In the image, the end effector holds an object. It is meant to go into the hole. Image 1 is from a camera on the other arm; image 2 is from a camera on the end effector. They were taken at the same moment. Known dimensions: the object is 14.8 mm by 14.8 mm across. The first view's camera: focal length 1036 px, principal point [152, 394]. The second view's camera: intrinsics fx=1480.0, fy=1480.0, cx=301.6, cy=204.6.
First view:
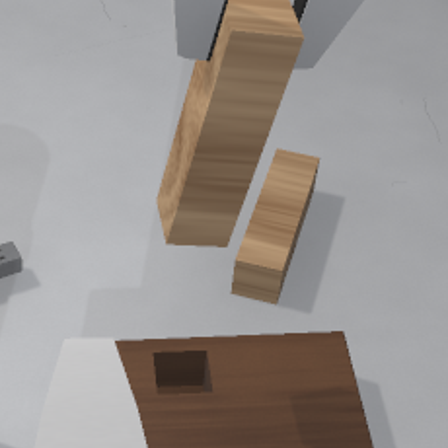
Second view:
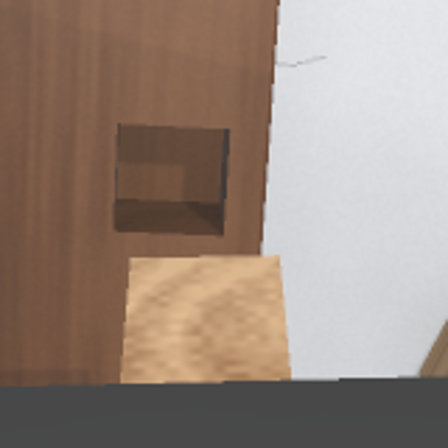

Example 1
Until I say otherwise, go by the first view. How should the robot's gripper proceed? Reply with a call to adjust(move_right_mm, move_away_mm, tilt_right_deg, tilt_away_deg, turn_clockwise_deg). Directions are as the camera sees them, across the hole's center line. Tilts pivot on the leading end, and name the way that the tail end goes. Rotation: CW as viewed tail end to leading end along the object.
adjust(0.6, -3.1, -11, -1, 4)
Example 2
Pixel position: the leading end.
[191, 223]
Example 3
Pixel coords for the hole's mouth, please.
[182, 372]
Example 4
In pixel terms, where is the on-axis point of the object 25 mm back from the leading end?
[218, 139]
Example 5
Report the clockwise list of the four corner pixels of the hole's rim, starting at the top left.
[152, 352], [206, 350], [213, 392], [157, 394]
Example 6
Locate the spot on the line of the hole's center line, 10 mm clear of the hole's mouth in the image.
[184, 348]
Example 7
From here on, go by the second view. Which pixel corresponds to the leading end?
[206, 320]
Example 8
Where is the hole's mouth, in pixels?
[171, 180]
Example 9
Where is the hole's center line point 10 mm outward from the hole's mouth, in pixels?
[171, 202]
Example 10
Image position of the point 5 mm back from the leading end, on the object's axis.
[206, 346]
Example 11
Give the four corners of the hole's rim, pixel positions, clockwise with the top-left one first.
[117, 123], [230, 129], [223, 236], [112, 231]
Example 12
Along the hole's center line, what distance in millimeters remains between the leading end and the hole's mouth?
51.2 mm
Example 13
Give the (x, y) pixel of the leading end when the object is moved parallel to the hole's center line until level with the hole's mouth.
[195, 181]
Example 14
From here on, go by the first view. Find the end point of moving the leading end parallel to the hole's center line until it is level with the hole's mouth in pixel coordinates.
[181, 363]
